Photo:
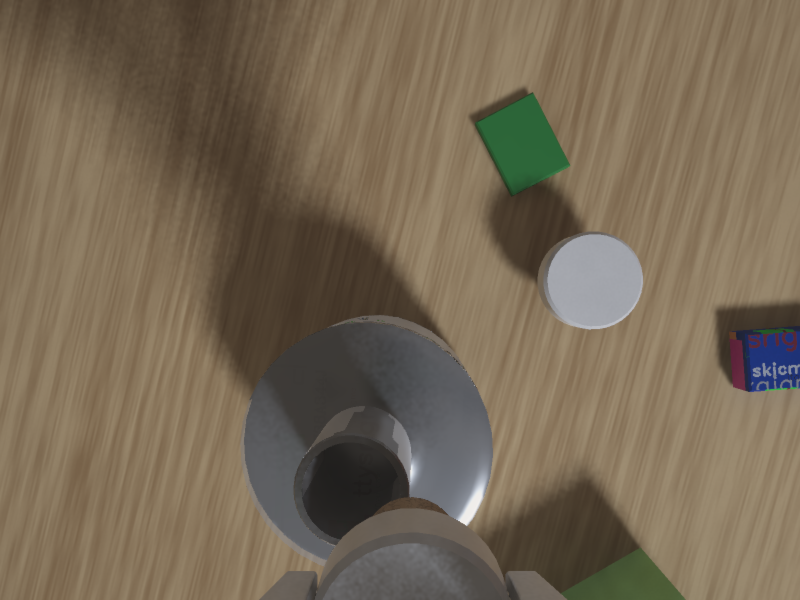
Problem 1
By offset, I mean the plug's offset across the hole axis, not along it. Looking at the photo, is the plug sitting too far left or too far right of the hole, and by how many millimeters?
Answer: Too far right, 14 mm
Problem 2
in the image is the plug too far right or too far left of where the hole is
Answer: too far right
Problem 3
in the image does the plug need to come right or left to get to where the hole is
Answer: left
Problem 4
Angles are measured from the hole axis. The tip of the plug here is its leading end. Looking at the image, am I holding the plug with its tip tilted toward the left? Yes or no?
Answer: Yes
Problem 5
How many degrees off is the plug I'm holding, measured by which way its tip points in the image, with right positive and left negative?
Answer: -2°
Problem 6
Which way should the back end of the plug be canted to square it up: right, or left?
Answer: It should be canted left.
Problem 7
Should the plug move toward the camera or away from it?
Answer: toward
